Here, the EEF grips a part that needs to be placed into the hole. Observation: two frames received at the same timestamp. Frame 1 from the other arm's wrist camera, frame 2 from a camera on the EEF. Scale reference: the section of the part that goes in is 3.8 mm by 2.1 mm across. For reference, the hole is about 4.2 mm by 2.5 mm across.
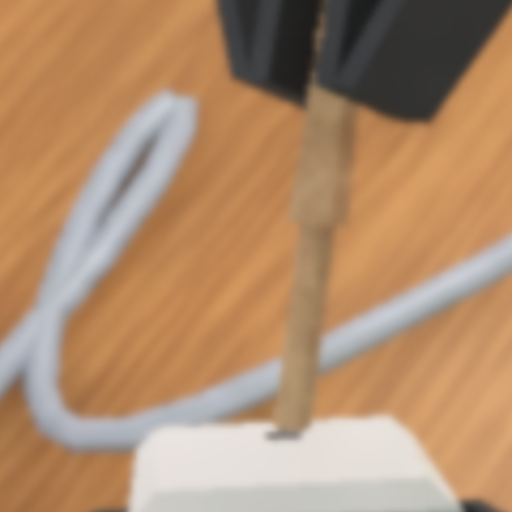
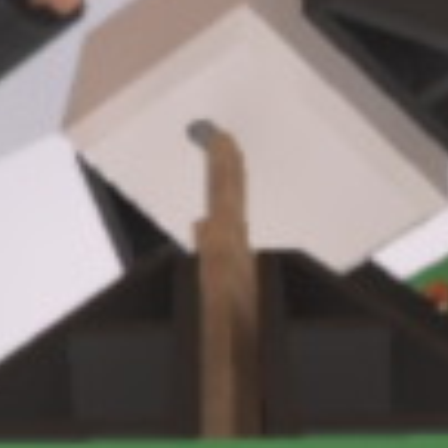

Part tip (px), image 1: (292, 427)
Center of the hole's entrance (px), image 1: (283, 435)
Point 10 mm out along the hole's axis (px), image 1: (276, 291)
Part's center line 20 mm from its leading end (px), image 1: (329, 134)
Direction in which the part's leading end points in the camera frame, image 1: [-0.12, 0.98, 0.15]
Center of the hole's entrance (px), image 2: (210, 139)
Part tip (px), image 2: (225, 150)
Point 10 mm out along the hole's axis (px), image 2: (198, 220)
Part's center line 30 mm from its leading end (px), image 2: (231, 377)
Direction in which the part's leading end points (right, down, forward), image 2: [0.01, -0.52, 0.85]
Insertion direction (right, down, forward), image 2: [0.10, -0.64, 0.76]
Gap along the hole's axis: 0.7 mm
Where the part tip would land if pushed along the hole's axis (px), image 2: (226, 145)
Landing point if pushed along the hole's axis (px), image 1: (292, 438)
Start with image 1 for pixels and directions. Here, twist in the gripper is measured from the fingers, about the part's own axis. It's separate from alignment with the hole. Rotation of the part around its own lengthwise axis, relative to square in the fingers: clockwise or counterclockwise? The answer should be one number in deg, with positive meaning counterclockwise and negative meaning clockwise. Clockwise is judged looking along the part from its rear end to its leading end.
24.8
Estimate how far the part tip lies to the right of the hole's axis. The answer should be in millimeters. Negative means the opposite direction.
0.7
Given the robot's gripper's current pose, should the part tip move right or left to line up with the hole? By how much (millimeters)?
Left, 0.7 mm
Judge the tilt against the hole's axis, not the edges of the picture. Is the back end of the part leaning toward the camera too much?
No
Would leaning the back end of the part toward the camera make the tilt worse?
No
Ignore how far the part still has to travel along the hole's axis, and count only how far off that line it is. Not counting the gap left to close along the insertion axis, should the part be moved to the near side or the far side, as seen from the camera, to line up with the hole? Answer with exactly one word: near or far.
far
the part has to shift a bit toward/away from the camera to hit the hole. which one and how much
away, 1.2 mm
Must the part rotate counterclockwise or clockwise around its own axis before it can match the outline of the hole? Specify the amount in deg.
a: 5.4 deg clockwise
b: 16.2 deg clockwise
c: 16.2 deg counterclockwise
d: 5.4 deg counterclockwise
c
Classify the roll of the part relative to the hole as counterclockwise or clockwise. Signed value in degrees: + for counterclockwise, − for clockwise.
-16.2
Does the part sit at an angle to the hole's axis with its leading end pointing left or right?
Left
